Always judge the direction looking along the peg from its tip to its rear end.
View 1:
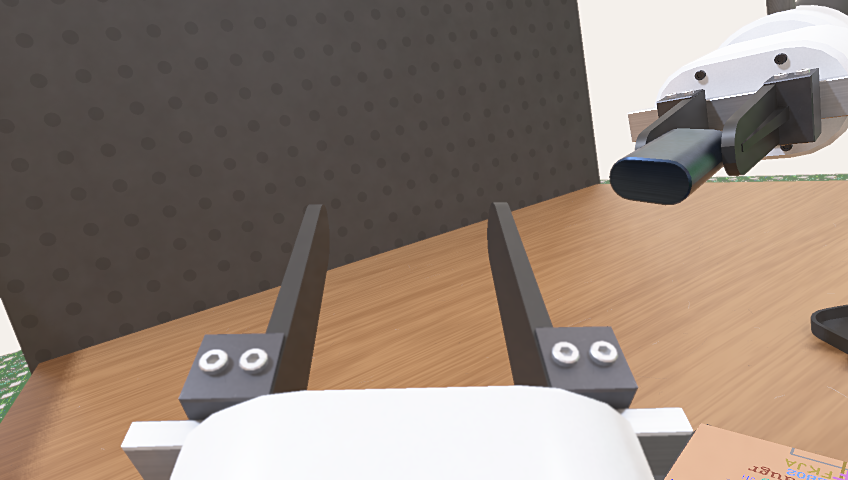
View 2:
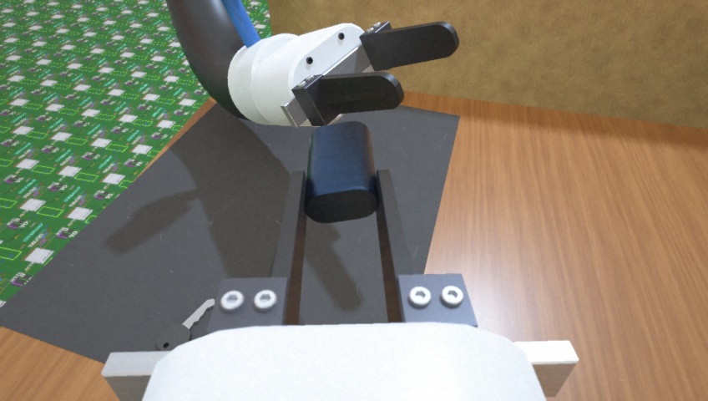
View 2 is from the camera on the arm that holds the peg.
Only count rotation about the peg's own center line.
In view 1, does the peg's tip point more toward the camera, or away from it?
Toward
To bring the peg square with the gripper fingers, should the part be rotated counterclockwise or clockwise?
Counterclockwise
